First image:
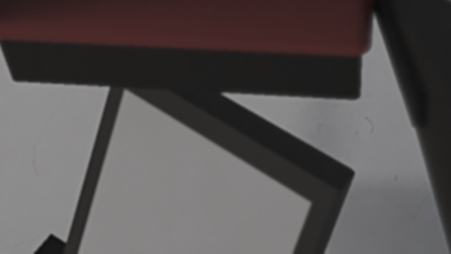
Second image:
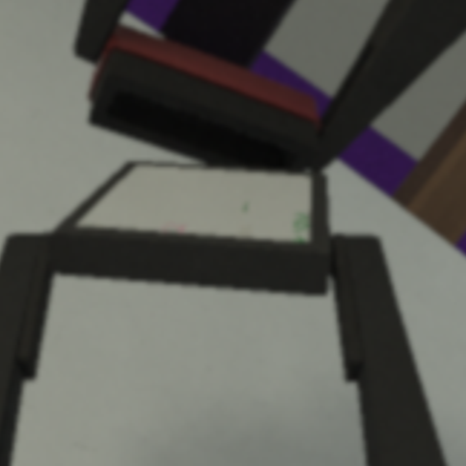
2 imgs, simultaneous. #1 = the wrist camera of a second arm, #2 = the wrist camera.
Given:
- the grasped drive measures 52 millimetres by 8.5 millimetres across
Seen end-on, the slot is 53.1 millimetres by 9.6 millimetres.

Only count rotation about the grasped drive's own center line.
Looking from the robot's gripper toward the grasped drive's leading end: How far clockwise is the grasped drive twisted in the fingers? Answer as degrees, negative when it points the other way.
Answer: +2
